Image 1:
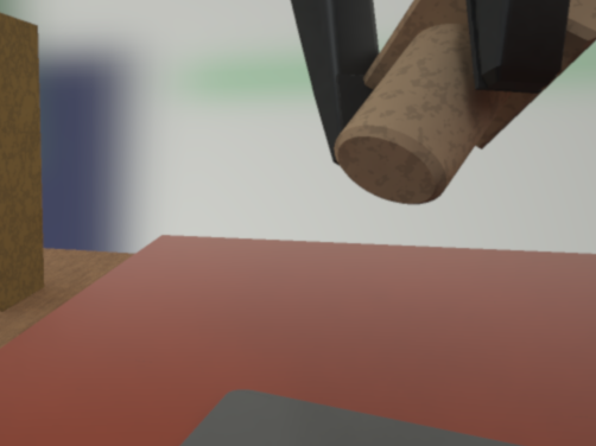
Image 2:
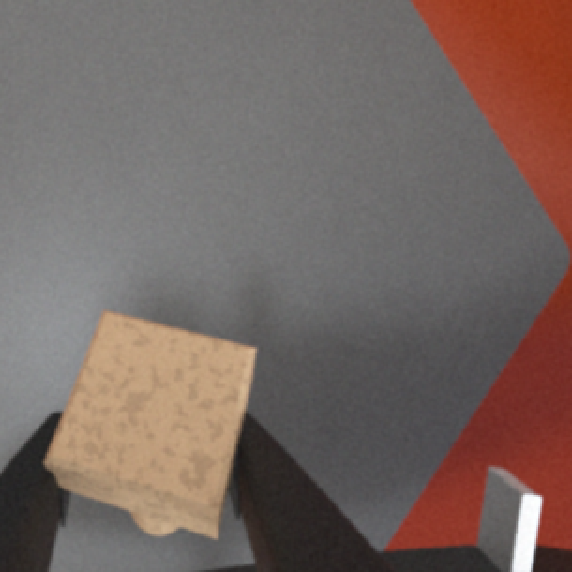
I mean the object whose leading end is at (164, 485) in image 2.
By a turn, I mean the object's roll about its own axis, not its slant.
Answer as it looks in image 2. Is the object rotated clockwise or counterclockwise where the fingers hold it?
Clockwise
